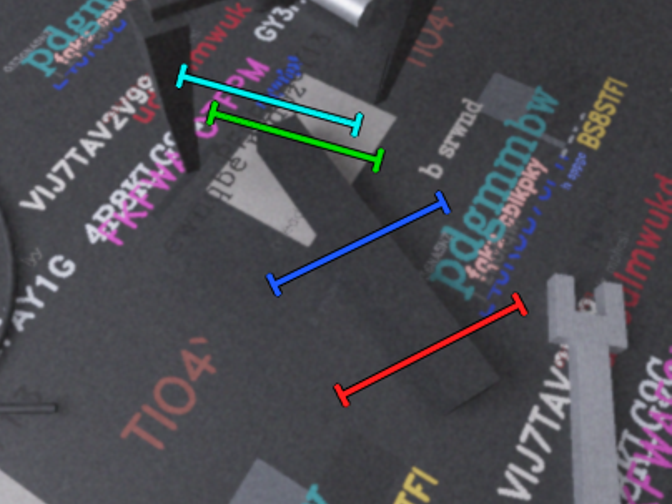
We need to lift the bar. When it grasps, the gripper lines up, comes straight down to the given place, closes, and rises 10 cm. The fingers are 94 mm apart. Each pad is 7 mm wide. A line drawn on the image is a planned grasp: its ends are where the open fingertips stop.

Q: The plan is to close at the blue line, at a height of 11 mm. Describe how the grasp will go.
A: It's held firmly, and lifts cleanly.
